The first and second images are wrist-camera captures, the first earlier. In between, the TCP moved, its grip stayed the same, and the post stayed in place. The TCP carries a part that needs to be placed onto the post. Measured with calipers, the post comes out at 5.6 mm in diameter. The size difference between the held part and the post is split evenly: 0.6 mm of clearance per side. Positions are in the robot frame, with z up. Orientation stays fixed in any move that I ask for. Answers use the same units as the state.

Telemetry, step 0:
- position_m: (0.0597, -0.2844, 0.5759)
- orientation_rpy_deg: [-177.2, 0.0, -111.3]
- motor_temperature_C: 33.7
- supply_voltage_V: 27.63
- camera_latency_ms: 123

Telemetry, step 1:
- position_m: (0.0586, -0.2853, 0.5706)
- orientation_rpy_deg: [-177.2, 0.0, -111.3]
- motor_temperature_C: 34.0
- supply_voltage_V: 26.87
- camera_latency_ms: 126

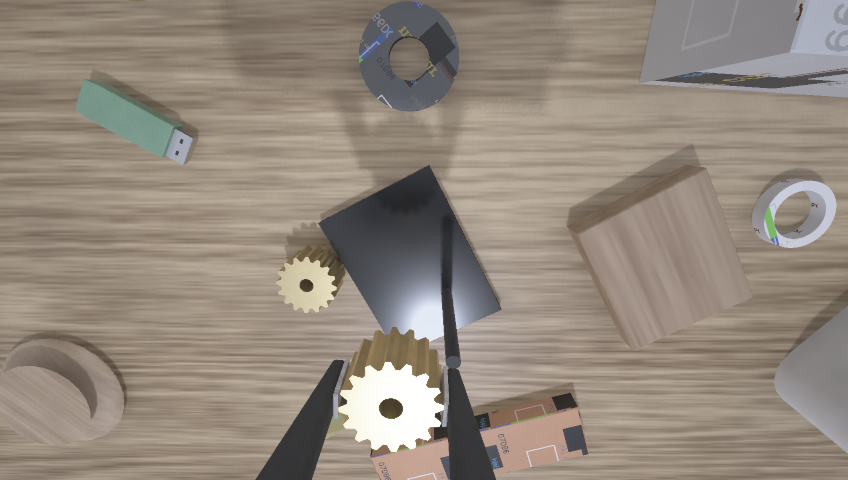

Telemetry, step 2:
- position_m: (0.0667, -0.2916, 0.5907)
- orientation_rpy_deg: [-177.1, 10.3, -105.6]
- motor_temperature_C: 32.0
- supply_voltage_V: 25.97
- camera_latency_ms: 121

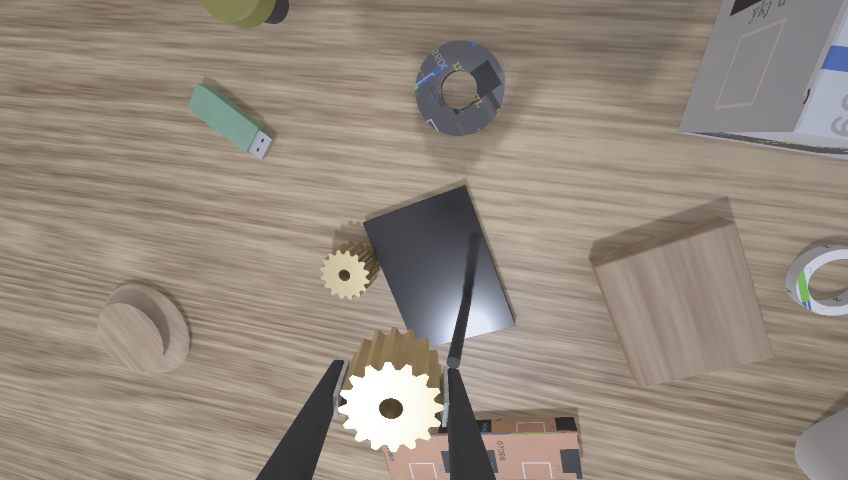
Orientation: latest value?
[-177.1, 10.3, -105.6]

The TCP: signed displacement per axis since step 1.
(0.0081, -0.0063, 0.0201)
